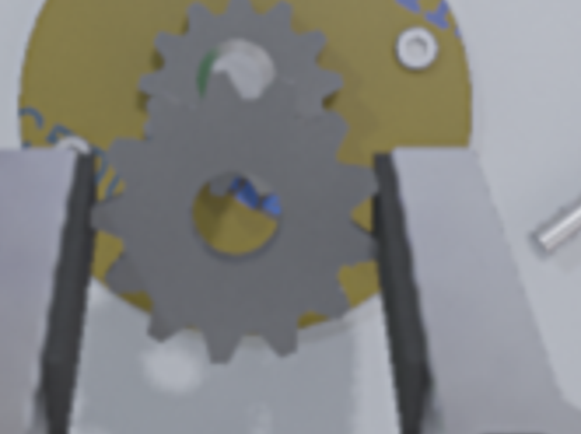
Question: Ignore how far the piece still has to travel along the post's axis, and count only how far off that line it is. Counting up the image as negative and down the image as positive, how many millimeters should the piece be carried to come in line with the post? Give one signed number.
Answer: -15.1 mm

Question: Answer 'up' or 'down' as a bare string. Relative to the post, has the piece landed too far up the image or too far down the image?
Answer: down

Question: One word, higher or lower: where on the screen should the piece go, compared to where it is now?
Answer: higher
